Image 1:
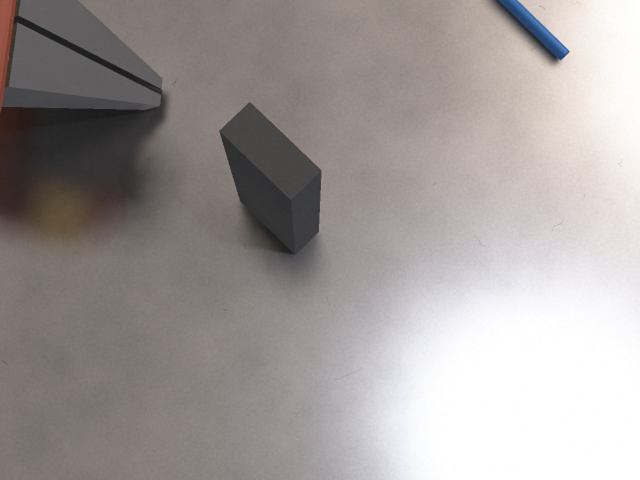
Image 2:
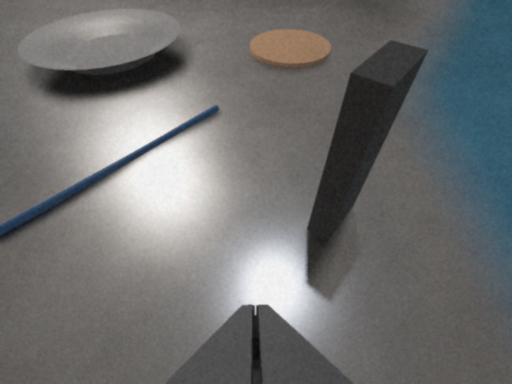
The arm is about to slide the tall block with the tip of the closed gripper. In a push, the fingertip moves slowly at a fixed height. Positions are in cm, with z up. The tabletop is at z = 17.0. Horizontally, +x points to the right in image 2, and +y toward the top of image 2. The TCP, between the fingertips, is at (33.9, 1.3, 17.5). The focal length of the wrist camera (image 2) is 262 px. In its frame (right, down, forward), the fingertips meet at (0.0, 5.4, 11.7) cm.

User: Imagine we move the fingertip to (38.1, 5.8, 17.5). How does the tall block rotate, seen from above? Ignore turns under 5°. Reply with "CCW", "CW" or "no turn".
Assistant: CCW

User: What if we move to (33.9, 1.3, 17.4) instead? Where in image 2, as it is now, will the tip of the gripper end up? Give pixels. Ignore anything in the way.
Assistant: (255, 313)
